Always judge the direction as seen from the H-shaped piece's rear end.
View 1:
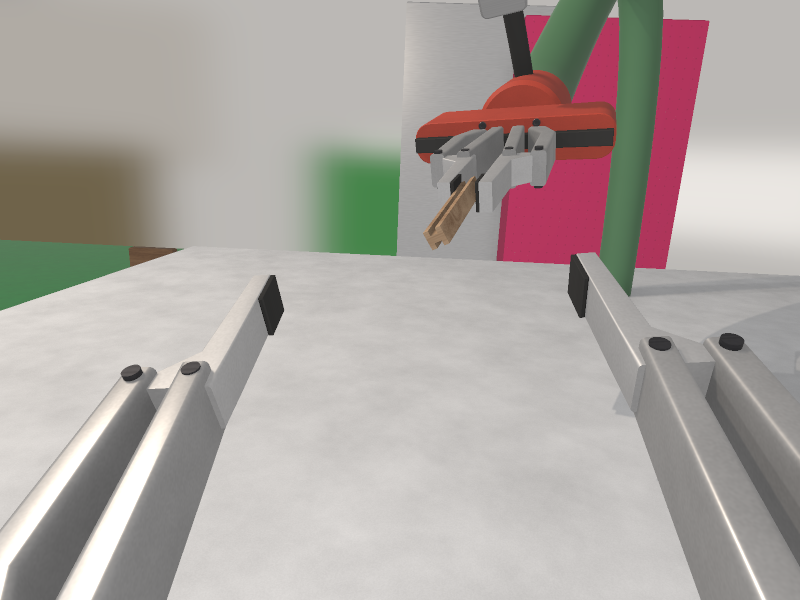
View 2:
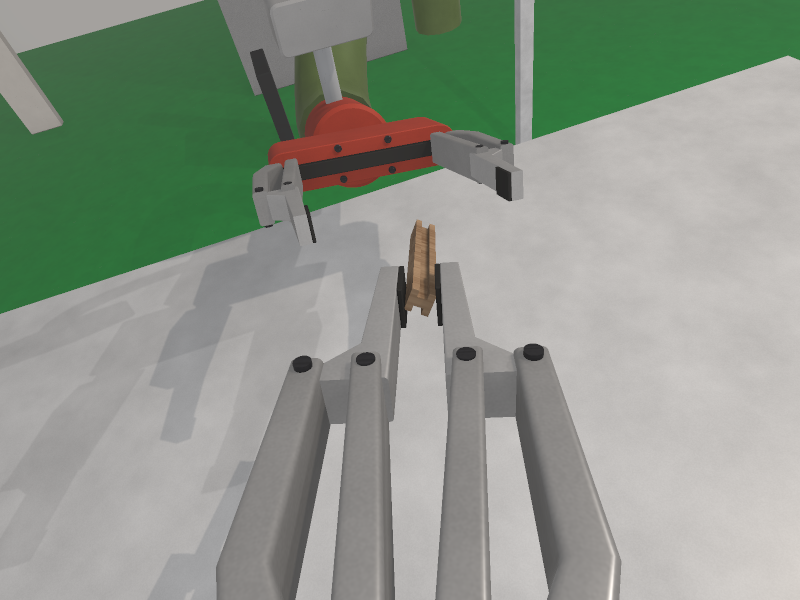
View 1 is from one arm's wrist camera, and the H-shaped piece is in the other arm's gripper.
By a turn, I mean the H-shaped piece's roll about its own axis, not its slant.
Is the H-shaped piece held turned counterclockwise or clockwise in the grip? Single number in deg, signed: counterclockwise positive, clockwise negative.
-24

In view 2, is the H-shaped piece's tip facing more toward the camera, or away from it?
Away
